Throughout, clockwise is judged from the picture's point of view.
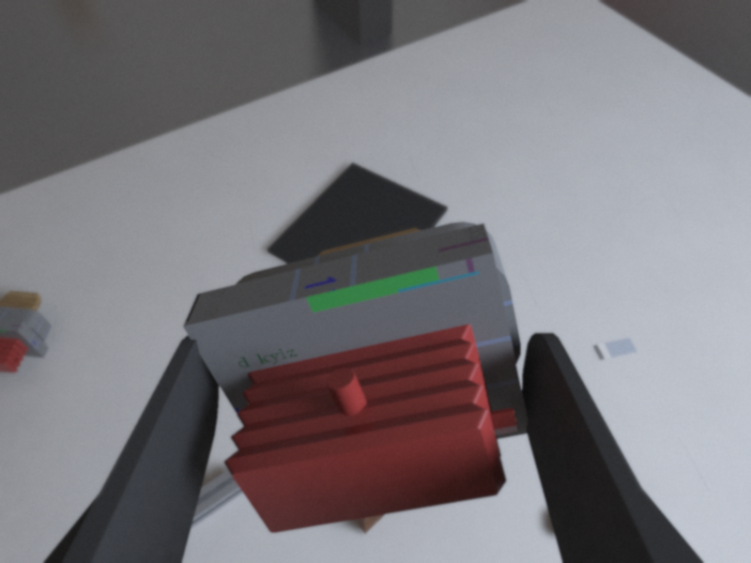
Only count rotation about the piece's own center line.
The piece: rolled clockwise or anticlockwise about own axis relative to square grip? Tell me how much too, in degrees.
16 deg anticlockwise

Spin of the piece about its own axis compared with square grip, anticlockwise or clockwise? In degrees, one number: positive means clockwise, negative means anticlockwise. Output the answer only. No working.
-16
